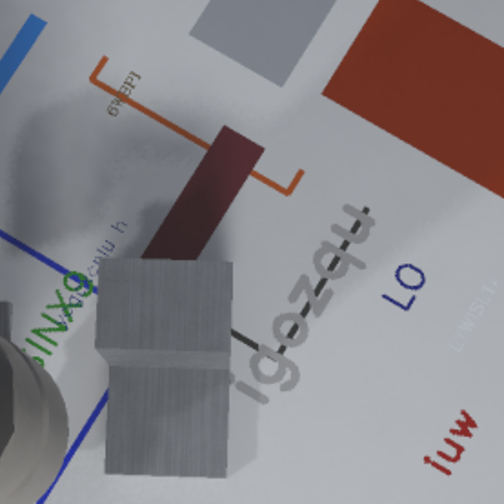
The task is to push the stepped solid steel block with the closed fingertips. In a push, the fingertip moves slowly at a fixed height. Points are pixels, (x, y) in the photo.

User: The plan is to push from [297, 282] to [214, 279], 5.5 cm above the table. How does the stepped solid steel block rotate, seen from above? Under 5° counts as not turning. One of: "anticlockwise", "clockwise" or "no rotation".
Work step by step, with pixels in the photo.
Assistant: In the photo, it goes mostly left.
The center of mass is at [168, 343]. Projected to the push's height, it's at [164, 331].
The push's line passes above the center of mass.
Pushing left, above the center of mass, turns it counterclockwise.
Answer: anticlockwise
